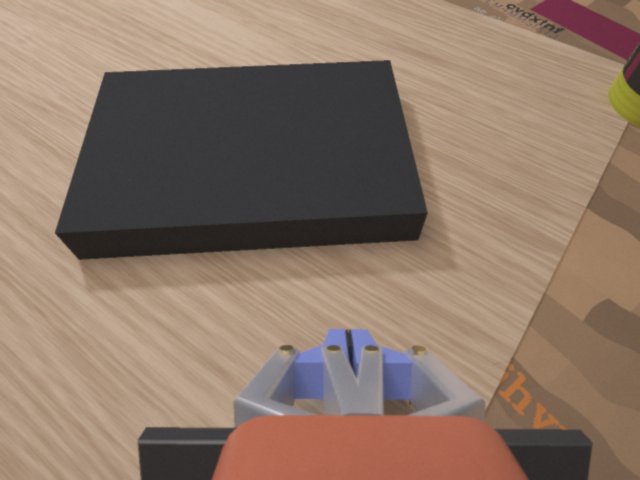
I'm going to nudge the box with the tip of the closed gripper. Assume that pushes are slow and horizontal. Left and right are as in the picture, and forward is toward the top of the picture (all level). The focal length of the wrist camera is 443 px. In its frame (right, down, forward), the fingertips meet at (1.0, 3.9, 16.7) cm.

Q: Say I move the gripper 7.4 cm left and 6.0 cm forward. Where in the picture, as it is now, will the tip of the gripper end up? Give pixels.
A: (178, 216)

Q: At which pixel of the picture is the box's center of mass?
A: (249, 150)

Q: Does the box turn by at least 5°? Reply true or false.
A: true

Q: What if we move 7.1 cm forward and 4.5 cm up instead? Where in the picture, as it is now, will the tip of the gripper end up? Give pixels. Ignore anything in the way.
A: (347, 122)

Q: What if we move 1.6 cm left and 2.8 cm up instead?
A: (303, 314)

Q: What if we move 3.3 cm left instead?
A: (259, 344)

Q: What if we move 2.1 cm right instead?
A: (402, 344)
